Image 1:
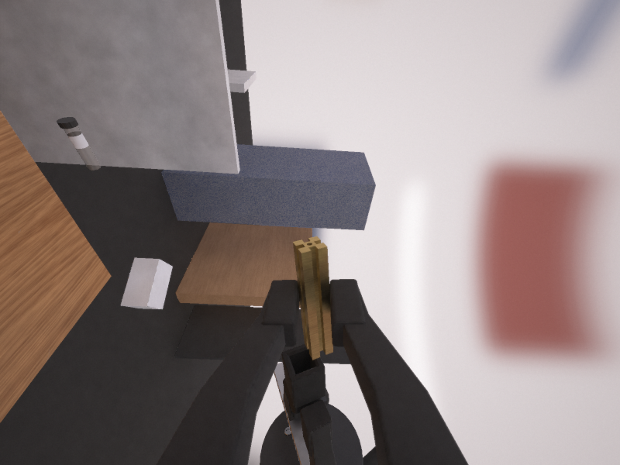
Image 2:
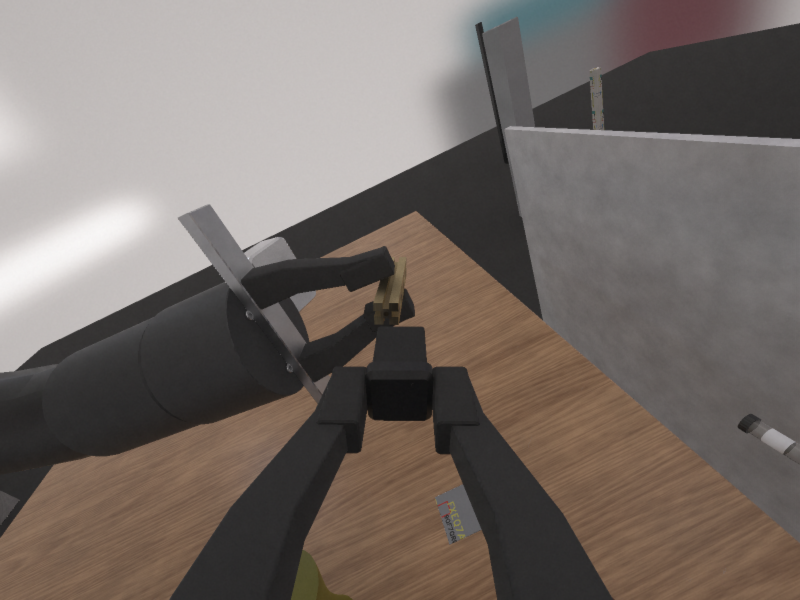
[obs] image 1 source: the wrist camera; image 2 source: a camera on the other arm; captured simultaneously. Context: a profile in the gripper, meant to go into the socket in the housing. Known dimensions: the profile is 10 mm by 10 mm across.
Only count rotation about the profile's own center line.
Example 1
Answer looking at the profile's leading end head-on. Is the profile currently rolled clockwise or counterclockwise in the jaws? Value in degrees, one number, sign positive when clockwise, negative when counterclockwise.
22.7

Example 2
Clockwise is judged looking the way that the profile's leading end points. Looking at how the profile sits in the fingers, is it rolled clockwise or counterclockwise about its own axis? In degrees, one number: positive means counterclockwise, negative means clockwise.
22.7

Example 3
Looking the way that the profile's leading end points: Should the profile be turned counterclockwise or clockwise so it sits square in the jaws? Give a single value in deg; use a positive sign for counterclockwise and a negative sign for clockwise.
-22.7

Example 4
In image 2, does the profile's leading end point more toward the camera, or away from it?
Toward

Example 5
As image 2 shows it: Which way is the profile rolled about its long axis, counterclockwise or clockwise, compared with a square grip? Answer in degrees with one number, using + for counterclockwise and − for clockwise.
-22.7
